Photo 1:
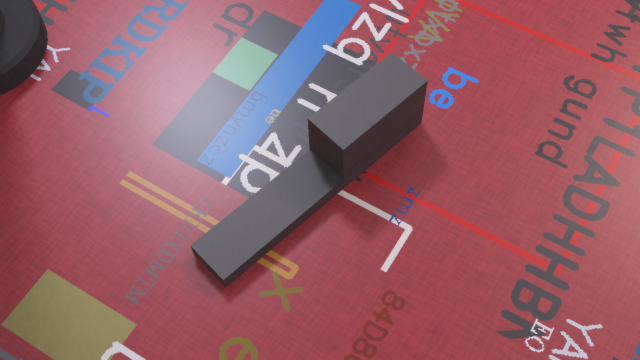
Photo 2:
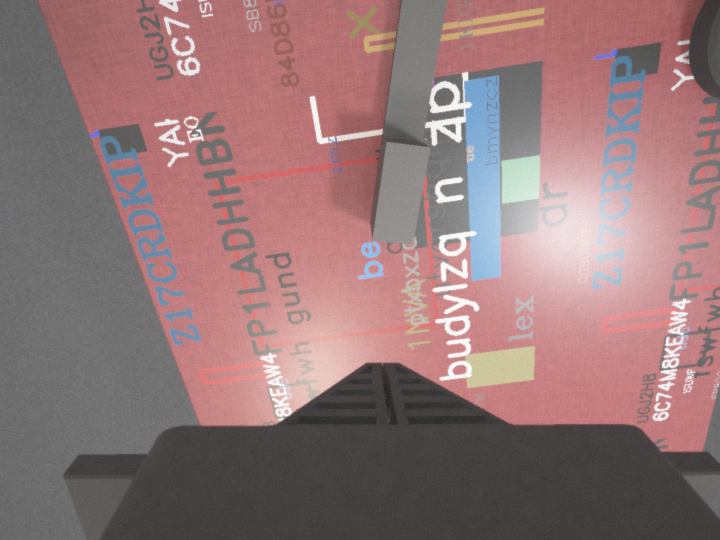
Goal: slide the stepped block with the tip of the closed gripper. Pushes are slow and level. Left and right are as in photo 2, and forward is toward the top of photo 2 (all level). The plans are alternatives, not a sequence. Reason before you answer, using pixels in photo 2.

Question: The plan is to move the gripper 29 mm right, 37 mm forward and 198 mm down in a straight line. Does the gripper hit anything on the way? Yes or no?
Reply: Path of the gripper's tip: (382, 369) to (404, 160)
Height above the table: 217 mm to 19 mm
After 177 mm, a finger hits the stepped block at (401, 177).
Answer: Yes

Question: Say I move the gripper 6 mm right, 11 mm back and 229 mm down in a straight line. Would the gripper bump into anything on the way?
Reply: Path of the gripper's tip: (382, 369) to (370, 214)
Height above the table: 217 mm to -12 mm
After 174 mm, a finger hits the stepped block at (373, 234).
Answer: Yes.

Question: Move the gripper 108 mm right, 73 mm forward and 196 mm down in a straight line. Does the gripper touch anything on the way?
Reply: Path of the gripper's tip: (382, 369) to (521, 108)
Height above the table: 217 mm to 21 mm
Nothing is in the way.
Answer: No

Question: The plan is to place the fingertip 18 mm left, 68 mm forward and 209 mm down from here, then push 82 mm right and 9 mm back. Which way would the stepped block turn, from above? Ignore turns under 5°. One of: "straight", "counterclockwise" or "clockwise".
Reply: Center of mass: (400, 160)
Path: (340, 114) to (451, 127)
Looking along the push, its line passes 26 mm left of the center of mass.
Pushing on the left turns it clockwise.
Answer: clockwise

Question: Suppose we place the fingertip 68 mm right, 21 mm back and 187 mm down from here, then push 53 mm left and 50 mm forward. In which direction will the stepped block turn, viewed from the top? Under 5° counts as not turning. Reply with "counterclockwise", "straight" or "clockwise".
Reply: Center of mass: (400, 160)
Path: (454, 240) to (385, 173)
Looking along the push, its line passes 14 mm left of the center of mass.
Pushing on the left turns it clockwise.
Answer: clockwise
